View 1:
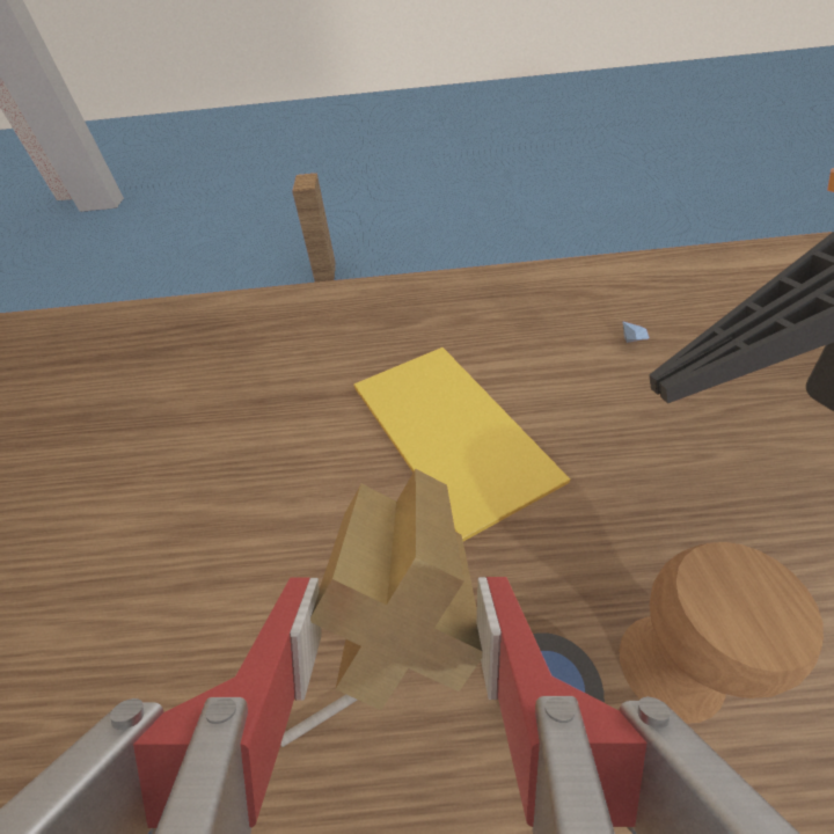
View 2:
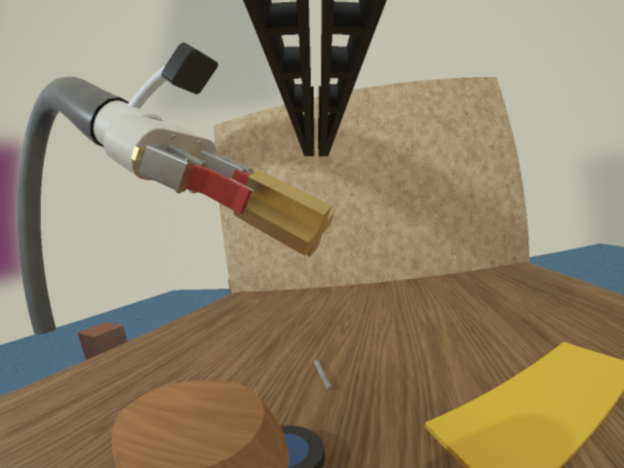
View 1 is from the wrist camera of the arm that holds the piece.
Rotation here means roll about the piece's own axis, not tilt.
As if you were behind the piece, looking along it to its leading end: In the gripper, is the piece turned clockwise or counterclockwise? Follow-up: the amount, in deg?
29 deg clockwise
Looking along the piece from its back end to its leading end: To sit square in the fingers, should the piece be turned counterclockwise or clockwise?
counterclockwise
